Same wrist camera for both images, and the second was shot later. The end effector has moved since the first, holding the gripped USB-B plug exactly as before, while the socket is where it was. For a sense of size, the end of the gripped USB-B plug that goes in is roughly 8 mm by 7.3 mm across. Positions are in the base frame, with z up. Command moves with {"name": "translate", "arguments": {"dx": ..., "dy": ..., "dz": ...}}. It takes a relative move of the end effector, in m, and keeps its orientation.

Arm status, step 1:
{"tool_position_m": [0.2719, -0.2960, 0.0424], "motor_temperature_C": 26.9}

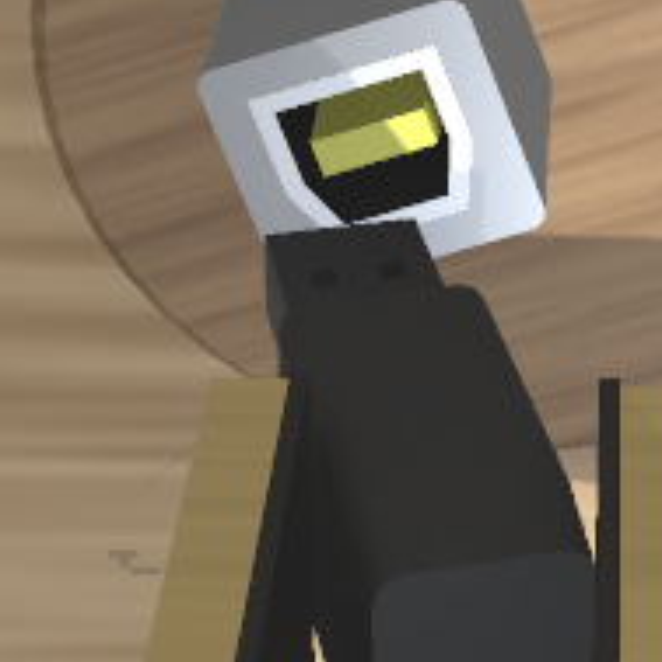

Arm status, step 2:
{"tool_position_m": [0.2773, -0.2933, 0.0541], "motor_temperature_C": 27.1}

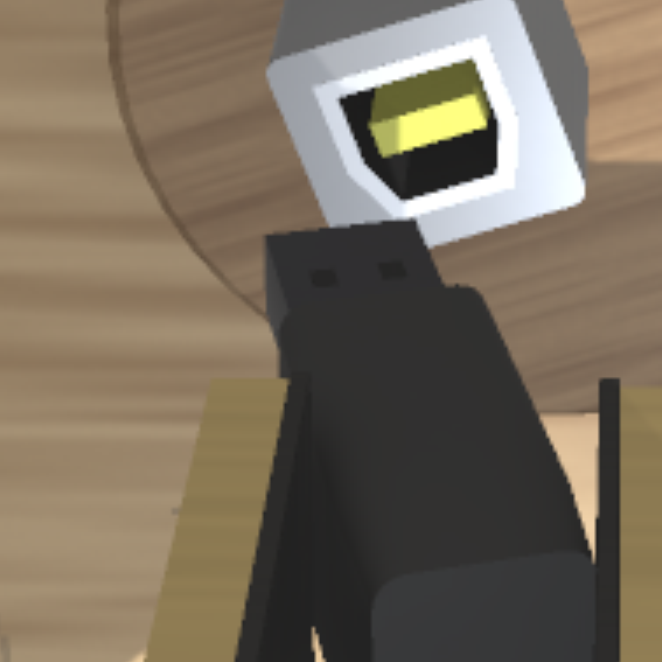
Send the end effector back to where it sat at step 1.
{"name": "translate", "arguments": {"dx": -0.0054, "dy": -0.0027, "dz": -0.0117}}
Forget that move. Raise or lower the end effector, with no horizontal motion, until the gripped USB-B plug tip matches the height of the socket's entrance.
{"name": "translate", "arguments": {"dx": 0.0000, "dy": 0.0000, "dz": -0.0131}}
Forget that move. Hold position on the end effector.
{"name": "translate", "arguments": {"dx": 0.0000, "dy": 0.0000, "dz": 0.0000}}
